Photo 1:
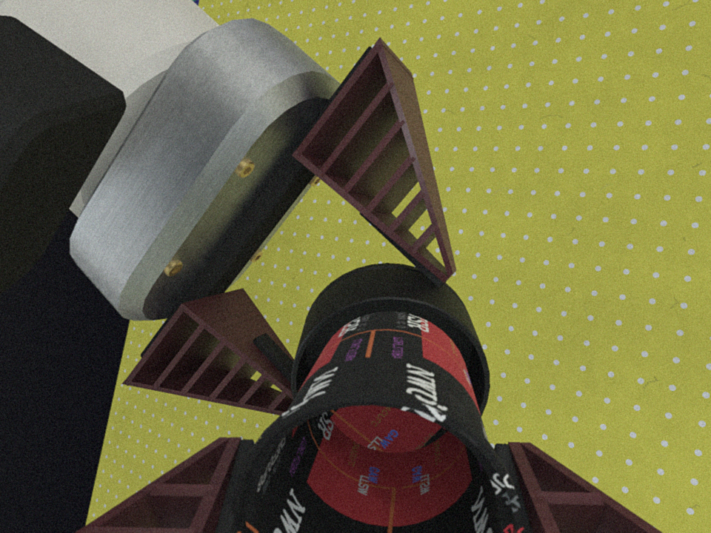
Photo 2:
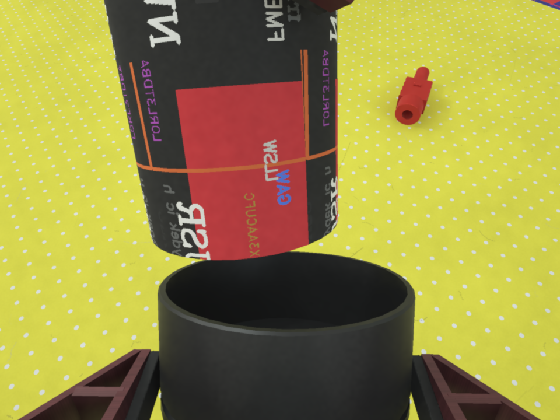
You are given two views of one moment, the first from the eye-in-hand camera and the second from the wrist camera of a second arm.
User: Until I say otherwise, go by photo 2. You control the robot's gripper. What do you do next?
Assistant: Tilt the held cup's rear end 5° to the right and 10° away from the viewer, pivoting on its leading end. Shift the held cup 7.6 mm to the right and 5.8 mm away from the viewer. Then push it straight in.

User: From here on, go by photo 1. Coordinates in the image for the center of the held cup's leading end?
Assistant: (391, 384)

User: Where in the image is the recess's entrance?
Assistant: (389, 388)

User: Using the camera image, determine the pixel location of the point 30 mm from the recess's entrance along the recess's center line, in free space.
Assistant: (394, 481)

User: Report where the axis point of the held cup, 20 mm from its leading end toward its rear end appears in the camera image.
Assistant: (385, 433)

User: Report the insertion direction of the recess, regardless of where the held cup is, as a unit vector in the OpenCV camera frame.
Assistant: [0.04, -0.34, 0.94]

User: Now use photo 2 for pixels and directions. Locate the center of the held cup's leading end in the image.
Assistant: (246, 221)

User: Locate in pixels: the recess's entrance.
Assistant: (285, 279)

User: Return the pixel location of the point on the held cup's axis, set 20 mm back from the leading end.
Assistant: (234, 107)

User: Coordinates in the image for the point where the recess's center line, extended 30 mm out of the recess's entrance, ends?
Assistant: (287, 126)

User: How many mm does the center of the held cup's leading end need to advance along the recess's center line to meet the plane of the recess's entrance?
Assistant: 12.5 mm

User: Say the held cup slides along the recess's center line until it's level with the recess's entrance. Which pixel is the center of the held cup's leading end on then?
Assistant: (246, 289)

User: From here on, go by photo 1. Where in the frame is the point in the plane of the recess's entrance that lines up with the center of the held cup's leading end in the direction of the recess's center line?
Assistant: (389, 354)
